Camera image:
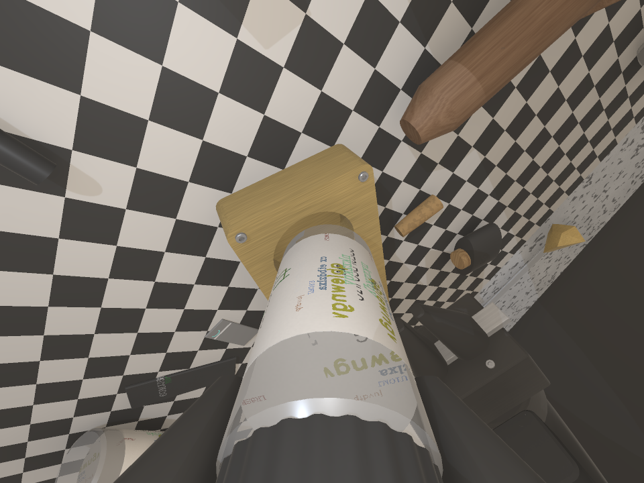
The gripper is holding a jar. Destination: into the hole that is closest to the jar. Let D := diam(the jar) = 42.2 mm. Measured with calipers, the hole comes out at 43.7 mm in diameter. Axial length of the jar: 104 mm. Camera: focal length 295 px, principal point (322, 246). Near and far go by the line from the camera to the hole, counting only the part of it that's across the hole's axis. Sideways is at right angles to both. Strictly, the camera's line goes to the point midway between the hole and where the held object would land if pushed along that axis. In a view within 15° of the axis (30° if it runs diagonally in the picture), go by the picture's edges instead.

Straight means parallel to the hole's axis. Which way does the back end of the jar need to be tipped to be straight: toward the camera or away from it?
The back end needs to be tipped away from the camera.
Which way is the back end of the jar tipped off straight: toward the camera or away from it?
The back end is tipped toward the camera.
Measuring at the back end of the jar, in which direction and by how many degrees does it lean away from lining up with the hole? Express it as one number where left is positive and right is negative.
+14.6°
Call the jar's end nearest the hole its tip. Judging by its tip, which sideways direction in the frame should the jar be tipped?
Left
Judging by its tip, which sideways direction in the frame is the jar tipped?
Right
